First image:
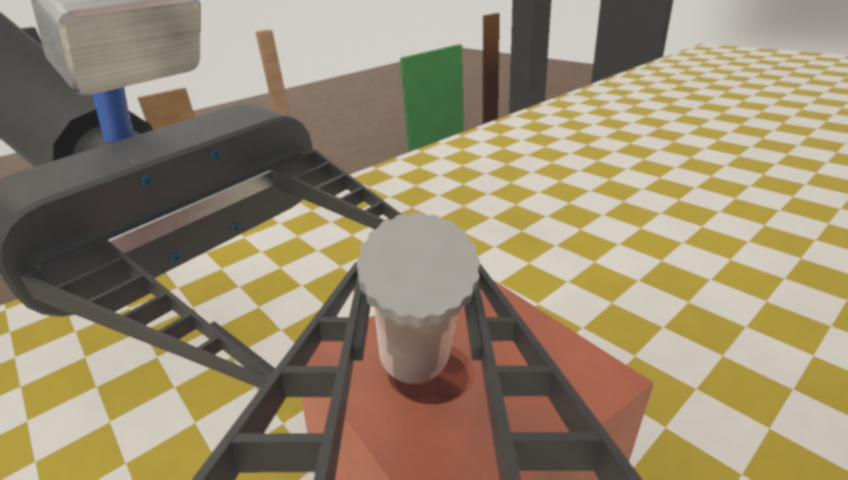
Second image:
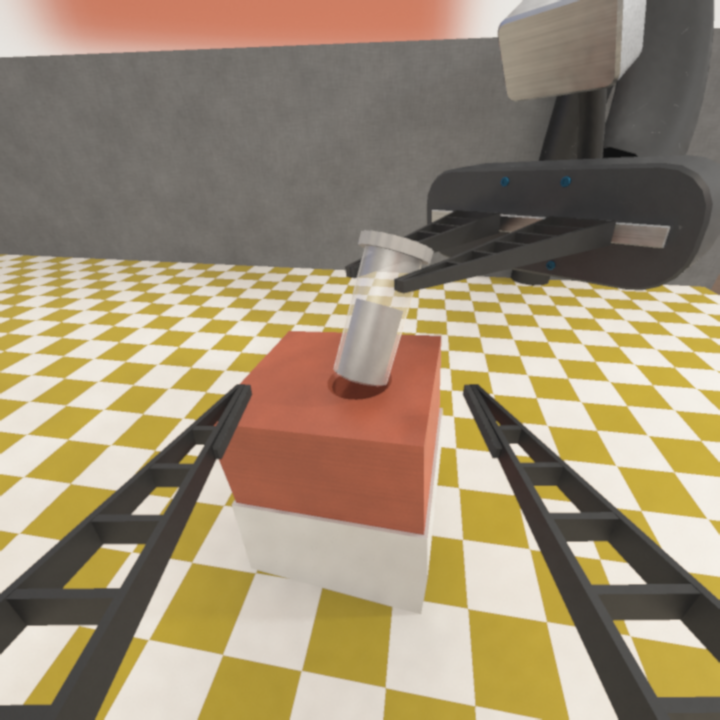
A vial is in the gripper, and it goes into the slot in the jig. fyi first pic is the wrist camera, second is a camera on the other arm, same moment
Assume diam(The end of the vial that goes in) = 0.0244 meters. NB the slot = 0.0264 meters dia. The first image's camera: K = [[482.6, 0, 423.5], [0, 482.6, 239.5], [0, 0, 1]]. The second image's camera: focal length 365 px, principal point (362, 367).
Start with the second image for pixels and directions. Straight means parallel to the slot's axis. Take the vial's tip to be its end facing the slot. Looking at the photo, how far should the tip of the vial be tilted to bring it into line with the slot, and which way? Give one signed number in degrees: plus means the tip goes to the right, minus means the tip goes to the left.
21°
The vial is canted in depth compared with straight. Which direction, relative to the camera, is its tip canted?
Toward the camera
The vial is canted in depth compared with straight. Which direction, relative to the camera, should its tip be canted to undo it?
Away from the camera
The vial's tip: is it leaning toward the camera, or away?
toward
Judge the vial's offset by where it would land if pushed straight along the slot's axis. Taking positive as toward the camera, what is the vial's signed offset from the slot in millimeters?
+7.1 mm
